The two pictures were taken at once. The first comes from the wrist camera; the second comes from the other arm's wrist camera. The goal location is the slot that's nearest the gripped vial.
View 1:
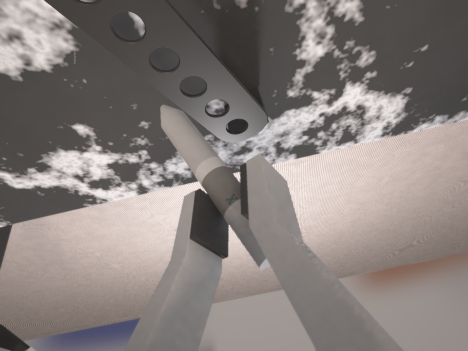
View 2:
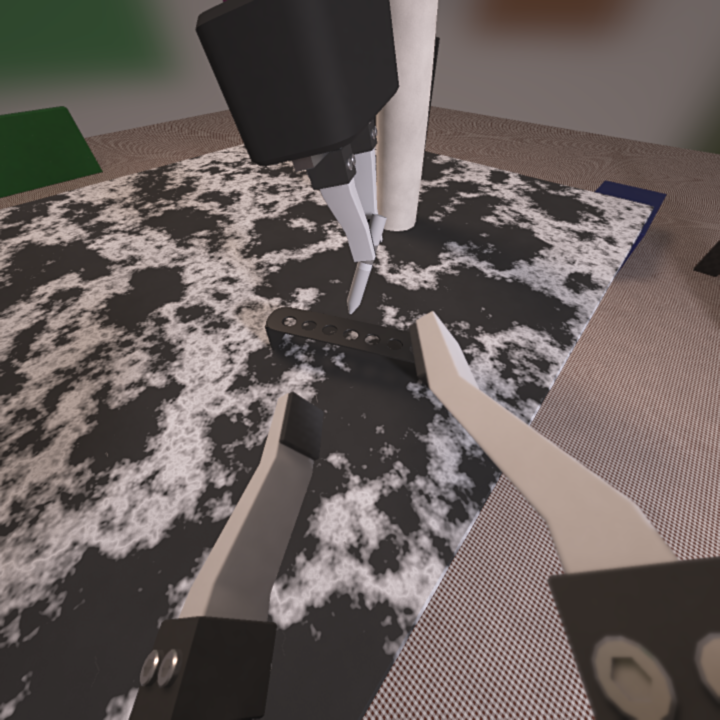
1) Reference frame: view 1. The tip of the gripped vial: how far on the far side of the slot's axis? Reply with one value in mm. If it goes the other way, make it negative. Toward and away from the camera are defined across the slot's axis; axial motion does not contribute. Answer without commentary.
2.8

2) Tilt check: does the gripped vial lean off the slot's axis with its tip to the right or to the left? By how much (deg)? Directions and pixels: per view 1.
Left, 23°

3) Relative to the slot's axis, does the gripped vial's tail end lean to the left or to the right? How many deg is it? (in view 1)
Right, 23°

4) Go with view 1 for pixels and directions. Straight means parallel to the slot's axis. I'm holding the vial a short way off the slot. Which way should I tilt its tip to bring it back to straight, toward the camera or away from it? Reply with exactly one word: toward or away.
toward

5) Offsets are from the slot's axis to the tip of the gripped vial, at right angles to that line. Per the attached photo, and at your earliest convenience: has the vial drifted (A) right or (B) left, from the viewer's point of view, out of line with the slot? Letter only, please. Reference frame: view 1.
B

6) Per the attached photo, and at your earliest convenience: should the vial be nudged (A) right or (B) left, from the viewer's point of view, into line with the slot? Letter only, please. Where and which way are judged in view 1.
A
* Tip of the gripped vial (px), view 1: (163, 107)
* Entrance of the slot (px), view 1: (164, 60)
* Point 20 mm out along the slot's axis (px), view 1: (165, 88)
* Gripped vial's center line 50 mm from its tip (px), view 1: (221, 186)
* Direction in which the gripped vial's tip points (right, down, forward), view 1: [-0.54, -0.68, 0.50]
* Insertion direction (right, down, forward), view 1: [-0.15, -0.83, 0.54]
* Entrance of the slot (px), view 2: (350, 334)
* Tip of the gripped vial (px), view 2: (350, 313)
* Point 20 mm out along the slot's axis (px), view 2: (350, 318)
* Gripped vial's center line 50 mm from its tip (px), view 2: (367, 256)
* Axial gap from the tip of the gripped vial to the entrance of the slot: 29.2 mm
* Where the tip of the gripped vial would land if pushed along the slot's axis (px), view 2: (350, 336)
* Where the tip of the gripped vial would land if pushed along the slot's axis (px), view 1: (162, 65)
